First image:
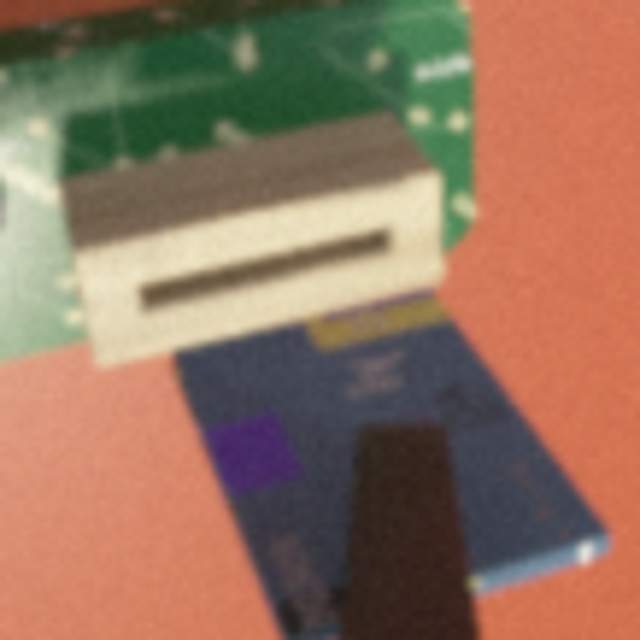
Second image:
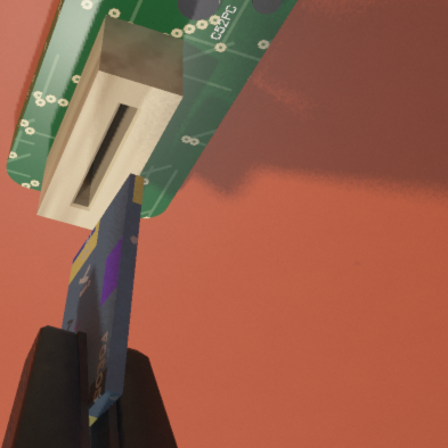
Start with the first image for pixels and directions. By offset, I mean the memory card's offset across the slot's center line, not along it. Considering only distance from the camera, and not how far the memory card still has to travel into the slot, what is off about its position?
It is too close to the camera
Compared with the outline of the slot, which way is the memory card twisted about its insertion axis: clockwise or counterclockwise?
It's twisted clockwise.
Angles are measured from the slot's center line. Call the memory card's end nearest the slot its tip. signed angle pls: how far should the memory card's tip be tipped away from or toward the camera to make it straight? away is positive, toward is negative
+2°
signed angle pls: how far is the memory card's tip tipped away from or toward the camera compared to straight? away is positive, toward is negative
-2°
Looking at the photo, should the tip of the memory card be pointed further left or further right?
It should be pointed further right.
